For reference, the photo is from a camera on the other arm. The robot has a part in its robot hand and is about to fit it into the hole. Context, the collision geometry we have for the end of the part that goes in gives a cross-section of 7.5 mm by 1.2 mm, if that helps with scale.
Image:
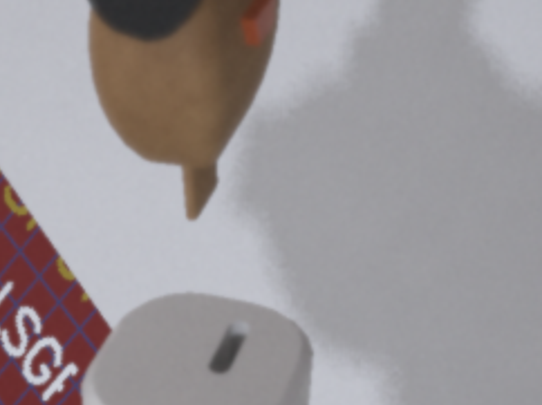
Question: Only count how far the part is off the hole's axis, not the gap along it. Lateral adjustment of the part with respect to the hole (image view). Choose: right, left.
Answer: Right
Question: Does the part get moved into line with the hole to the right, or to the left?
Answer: right
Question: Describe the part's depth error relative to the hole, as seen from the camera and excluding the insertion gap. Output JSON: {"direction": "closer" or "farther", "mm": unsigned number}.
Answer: {"direction": "farther", "mm": 10}
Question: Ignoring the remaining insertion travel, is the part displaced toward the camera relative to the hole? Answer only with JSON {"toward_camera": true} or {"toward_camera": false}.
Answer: {"toward_camera": false}
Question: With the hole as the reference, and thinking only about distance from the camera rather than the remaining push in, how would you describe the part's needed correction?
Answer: Closer to the camera
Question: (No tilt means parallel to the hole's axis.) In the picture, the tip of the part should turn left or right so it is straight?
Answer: left
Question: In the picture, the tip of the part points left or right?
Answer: right
